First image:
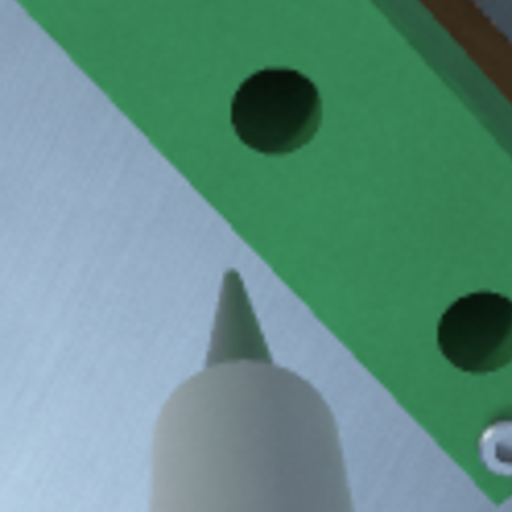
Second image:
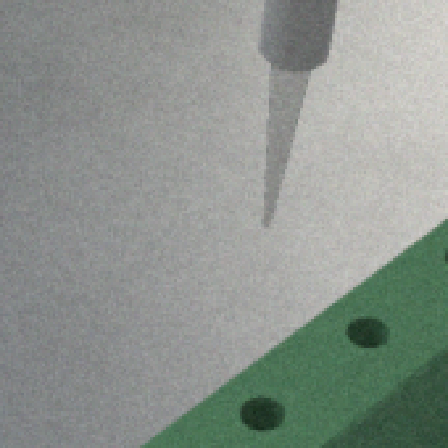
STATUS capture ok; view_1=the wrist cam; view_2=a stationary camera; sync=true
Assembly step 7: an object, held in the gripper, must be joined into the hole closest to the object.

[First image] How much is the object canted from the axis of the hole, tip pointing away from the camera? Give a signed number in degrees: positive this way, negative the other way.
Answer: 5
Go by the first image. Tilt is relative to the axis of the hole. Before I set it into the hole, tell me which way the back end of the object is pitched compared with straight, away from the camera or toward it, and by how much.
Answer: Toward the camera by 5°
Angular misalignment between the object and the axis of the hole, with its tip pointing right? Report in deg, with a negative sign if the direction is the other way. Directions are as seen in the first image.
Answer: 1
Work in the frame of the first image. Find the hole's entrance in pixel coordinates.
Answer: (276,111)
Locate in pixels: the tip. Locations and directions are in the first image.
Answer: (231,277)
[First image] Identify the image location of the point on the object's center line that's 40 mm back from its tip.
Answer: (246,464)
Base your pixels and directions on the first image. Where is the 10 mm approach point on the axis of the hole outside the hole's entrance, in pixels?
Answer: (284,143)
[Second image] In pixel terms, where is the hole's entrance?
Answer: (262,413)
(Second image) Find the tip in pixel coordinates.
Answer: (266,225)
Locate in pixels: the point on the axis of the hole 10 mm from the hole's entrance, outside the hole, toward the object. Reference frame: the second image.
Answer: (264,378)
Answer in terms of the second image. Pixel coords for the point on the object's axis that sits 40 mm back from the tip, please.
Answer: (295,36)
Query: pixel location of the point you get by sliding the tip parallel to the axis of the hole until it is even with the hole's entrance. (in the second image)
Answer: (258,389)
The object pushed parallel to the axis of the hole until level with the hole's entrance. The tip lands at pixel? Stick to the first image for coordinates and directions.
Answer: (209,114)
